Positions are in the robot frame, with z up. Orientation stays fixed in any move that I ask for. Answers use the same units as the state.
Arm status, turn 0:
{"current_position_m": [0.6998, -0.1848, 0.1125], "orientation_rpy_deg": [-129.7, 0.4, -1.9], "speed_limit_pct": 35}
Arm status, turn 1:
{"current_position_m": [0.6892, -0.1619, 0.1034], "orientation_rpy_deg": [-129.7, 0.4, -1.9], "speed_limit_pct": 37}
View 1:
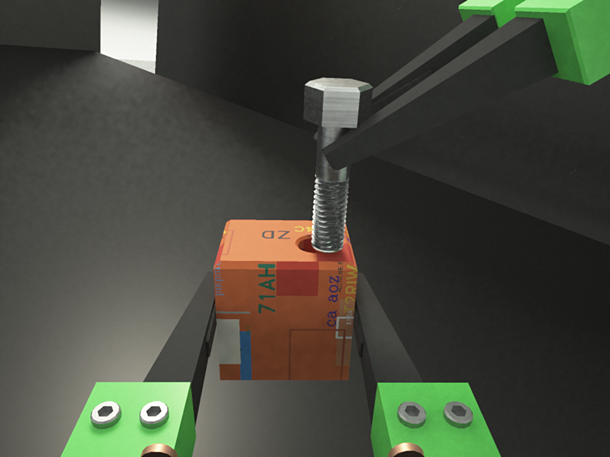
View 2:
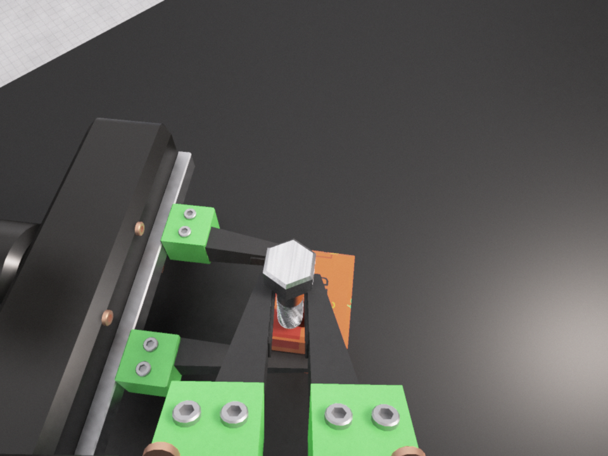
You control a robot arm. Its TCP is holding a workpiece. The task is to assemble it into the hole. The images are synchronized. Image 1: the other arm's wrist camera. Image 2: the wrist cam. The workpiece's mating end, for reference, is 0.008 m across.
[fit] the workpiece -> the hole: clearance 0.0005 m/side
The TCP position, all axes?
[0.6892, -0.1619, 0.1034]
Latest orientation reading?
[-129.7, 0.4, -1.9]
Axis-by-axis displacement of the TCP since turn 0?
[-0.0106, 0.0229, -0.0091]
